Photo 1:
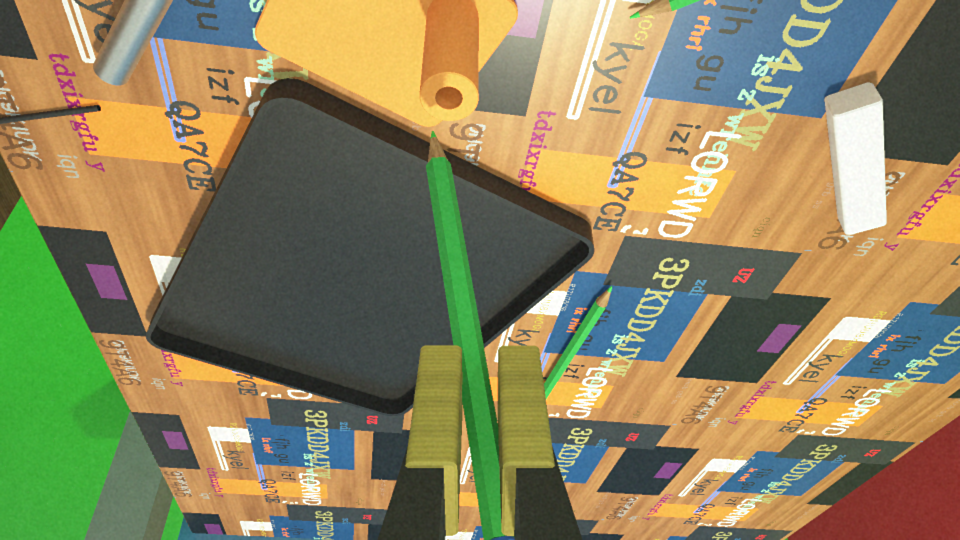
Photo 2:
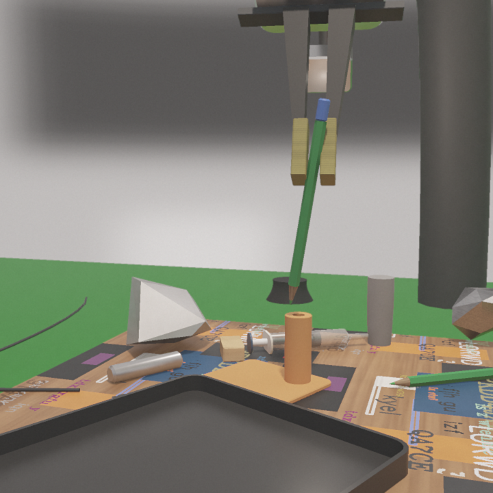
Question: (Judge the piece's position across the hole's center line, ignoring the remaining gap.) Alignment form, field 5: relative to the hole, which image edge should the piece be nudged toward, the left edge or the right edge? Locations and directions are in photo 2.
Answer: Right edge
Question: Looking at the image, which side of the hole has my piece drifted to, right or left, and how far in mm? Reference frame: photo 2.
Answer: Left, 6 mm
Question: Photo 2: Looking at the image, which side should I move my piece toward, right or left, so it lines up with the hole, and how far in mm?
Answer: Right, 6 mm
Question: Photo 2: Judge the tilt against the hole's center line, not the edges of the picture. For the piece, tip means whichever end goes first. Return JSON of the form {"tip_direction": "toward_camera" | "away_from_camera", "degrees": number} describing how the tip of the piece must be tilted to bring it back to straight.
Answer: {"tip_direction": "toward_camera", "degrees": 6}
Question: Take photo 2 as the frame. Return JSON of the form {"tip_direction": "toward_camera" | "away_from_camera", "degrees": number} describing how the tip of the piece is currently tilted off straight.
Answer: {"tip_direction": "away_from_camera", "degrees": 6}
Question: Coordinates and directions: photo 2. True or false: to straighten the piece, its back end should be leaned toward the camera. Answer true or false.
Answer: false
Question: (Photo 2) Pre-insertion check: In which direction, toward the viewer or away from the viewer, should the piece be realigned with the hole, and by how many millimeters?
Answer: Away from the viewer, 6 mm
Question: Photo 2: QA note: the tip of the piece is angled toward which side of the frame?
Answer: Left
